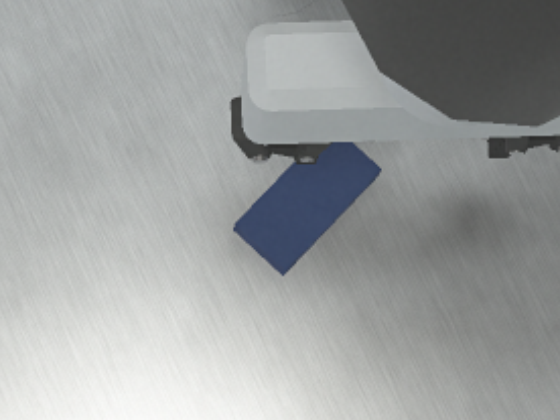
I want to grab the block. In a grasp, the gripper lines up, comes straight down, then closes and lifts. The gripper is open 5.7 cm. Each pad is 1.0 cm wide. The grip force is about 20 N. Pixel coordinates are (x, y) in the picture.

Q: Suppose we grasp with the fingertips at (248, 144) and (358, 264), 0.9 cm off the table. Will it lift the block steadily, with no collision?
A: Yes.
